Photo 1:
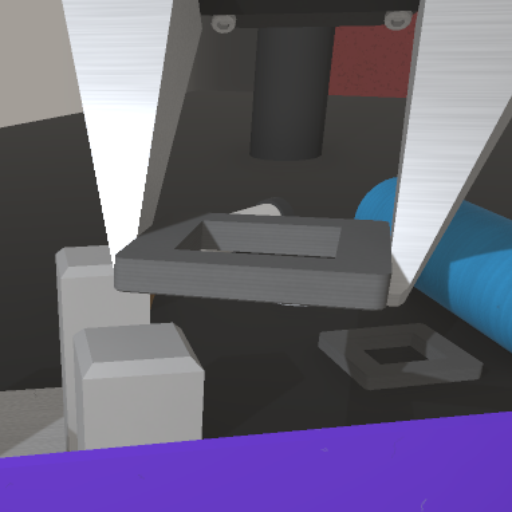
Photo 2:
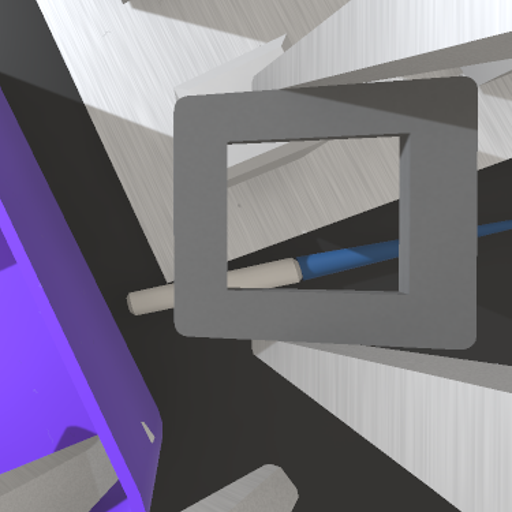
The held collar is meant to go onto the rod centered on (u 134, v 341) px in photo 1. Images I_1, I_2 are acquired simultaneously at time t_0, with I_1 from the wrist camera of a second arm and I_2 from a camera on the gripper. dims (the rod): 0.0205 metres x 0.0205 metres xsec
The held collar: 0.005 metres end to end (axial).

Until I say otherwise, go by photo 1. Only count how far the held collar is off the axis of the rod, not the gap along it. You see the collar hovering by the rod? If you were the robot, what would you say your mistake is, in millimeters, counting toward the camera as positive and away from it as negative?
-3.4 mm
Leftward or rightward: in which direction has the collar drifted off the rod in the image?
Rightward
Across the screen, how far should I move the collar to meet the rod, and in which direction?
20.8 mm to the left
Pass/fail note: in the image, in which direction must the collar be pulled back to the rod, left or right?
Left
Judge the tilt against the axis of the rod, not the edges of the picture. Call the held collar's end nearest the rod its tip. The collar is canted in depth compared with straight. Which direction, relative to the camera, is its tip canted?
Toward the camera
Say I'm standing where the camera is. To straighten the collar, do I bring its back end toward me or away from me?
Toward
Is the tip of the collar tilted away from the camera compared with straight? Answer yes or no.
no
